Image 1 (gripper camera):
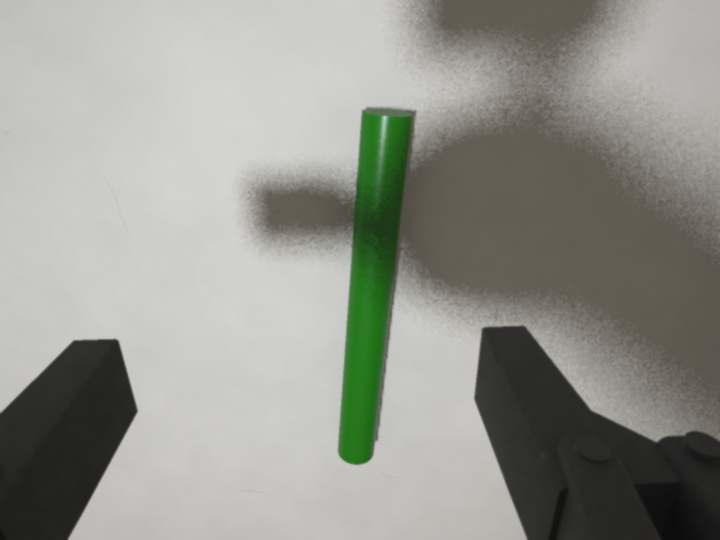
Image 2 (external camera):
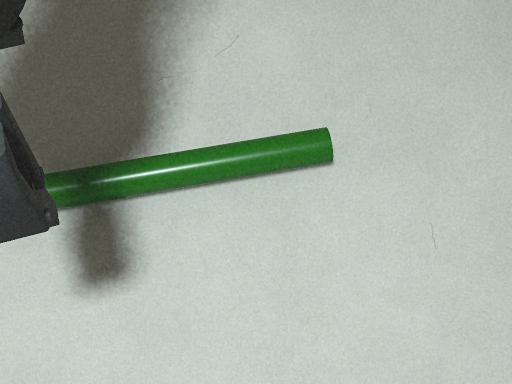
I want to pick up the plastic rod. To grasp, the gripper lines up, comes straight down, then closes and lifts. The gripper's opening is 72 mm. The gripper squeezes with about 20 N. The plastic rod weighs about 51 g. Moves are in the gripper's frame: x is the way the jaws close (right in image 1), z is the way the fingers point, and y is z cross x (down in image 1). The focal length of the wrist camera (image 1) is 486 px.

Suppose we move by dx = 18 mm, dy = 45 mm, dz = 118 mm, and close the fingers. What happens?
It's held firmly, and lifts cleanly.

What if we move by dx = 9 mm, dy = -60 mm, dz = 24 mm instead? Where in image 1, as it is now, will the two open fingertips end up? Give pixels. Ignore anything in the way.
(157, 53) and (521, 48)

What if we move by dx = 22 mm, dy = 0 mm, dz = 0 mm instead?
(236, 373) and (580, 361)

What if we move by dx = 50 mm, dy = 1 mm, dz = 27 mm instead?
(367, 307) and (641, 299)

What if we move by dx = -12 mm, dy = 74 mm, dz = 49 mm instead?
(194, 456) and (393, 448)

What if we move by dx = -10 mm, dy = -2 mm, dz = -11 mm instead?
(49, 409) and (441, 395)

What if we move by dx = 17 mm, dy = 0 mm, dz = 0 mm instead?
(214, 374) and (559, 362)

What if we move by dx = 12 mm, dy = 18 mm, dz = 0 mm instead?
(202, 439) and (524, 426)

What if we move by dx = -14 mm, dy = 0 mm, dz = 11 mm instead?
(84, 349) and (405, 339)
